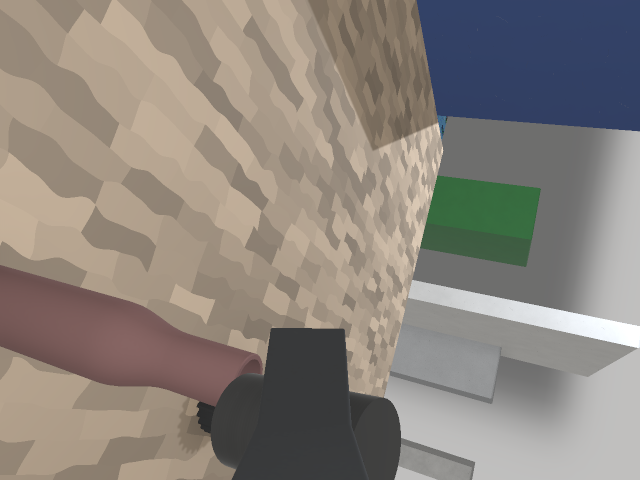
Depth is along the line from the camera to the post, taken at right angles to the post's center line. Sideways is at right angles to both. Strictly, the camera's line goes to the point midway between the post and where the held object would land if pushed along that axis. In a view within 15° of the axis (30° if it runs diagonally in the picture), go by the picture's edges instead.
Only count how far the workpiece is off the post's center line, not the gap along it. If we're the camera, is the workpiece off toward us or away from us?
toward us
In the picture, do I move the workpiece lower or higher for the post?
Move it higher in the picture.
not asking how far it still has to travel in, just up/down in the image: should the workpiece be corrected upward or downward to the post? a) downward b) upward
b
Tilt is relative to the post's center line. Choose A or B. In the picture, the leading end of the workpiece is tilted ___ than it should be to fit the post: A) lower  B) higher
A
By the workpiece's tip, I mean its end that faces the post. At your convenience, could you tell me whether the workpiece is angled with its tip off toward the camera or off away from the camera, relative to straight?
Away
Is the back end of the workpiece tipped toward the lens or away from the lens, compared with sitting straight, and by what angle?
Toward the lens, 16°
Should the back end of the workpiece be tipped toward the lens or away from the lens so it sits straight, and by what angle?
Away from the lens, 16°
